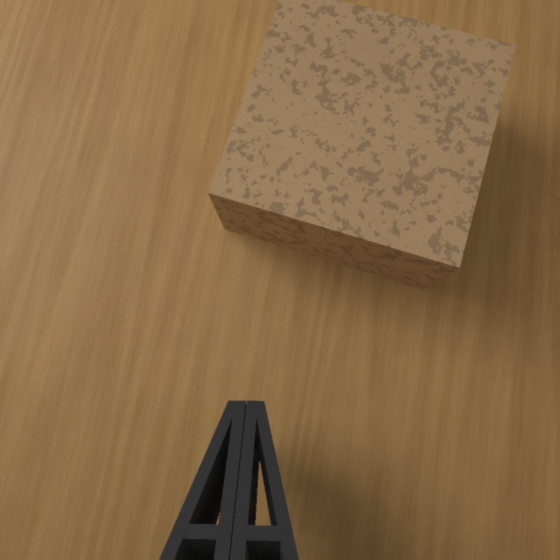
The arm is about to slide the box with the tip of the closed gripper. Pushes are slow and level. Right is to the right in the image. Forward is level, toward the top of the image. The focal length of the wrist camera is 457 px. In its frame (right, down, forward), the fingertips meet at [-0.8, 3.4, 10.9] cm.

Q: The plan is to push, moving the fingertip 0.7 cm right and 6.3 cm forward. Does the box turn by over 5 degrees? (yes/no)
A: yes

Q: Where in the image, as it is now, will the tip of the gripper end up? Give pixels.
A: [277, 174]

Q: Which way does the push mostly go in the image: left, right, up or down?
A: up

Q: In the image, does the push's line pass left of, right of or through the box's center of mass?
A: Left of it
